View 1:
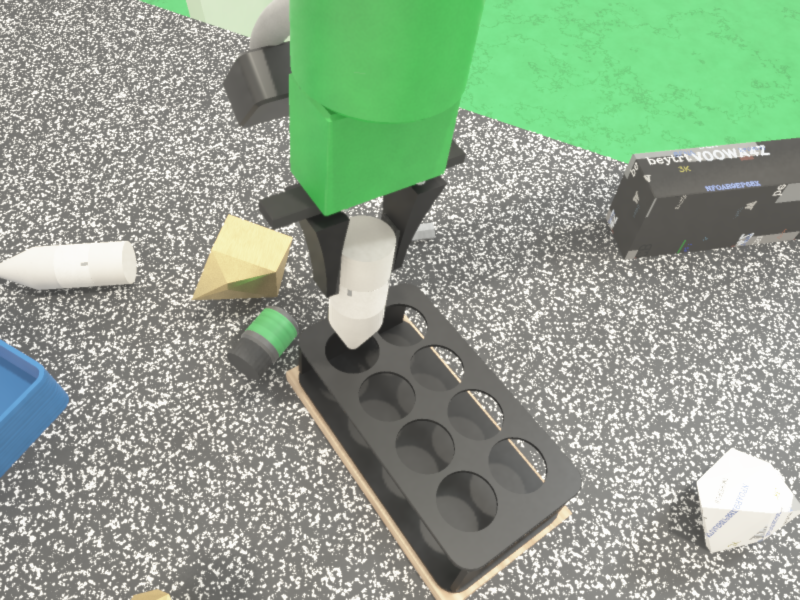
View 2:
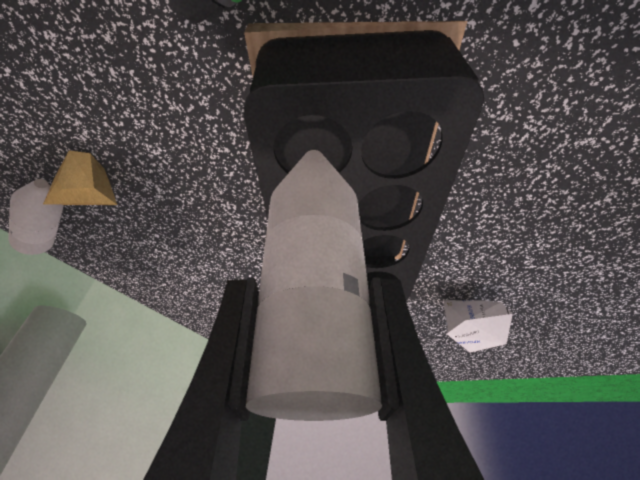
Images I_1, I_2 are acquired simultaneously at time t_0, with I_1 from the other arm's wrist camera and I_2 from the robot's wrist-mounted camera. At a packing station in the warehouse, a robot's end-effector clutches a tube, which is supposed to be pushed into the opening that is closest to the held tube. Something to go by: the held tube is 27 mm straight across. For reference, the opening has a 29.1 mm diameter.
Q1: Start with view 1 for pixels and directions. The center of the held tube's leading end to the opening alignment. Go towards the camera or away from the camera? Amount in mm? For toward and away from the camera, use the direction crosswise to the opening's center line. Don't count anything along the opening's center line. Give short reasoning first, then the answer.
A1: View 1: leading end at [352, 343], opening at [352, 350]
View 2: leading end at [313, 157], opening at [312, 151]
Let g be the gap along the axis, d the offset away from view 1's camera, and s the offset to the right in view 1
s ≈ -0.2 mm
In view 1 it looks 3.4 mm out along the axis: 0.55 g + 0.83 d = 3.4
In view 2 it looks 2.2 mm out along the axis: 0.59 g - 0.66 d + 0.47 s = 2.2
Solving: g = 4.9 mm, d = 0.9 mm
Final answer: 0.9 mm towards

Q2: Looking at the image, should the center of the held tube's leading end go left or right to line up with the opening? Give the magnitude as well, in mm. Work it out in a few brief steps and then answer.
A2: Leading end at [352, 343], opening at [352, 350]
Gap along the axis ≈ 4.9 mm
Pushed straight in, it lands at [352, 348]
Its miss has a component of 0.4 px left
Scale that way ≈ 1.9 px/mm
Offset = 0.4 / 1.9 = 0.2 mm
Final answer: 0.2 mm right
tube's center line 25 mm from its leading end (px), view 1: [355, 315]
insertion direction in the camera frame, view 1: [-0.12, 0.62, 0.78]
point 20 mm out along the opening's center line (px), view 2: [312, 188]
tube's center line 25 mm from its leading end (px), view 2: [313, 208]
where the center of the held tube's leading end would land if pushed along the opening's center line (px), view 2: [313, 149]

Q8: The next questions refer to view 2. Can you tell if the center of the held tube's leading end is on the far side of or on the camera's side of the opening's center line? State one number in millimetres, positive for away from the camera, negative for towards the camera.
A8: -0.8

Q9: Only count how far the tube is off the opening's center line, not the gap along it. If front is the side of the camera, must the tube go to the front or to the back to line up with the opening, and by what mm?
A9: To the back, 0.8 mm.
